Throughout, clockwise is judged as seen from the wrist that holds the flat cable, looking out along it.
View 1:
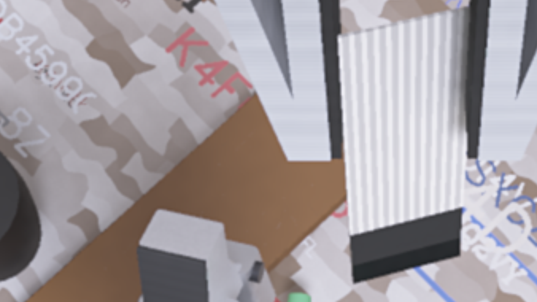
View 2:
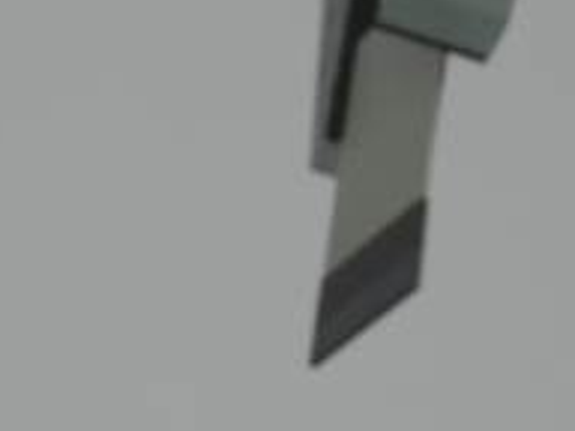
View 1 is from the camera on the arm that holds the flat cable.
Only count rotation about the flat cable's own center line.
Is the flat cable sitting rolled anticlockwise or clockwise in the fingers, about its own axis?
anticlockwise
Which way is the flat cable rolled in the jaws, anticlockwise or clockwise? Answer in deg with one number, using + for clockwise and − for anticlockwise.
-18
